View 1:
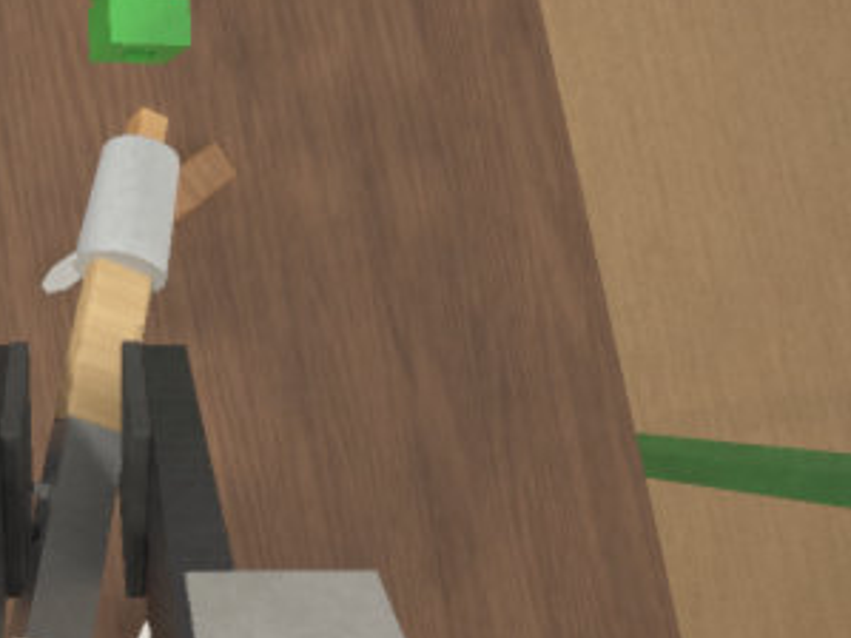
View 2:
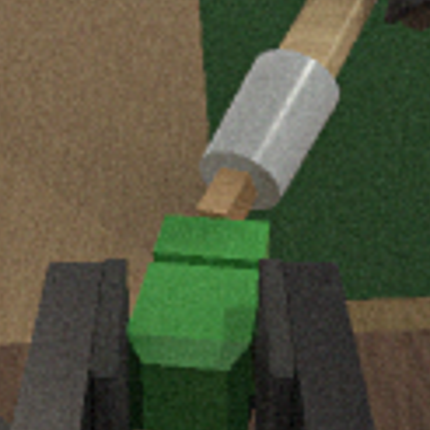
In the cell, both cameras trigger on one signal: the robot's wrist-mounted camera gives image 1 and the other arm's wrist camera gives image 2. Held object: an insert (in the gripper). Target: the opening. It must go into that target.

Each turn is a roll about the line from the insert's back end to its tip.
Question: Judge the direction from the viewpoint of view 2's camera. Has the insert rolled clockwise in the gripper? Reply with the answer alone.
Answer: No
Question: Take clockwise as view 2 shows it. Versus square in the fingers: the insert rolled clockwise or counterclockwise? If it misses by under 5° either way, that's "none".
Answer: Counterclockwise
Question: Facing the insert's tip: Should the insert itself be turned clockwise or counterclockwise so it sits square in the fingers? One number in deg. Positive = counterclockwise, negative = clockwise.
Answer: -26
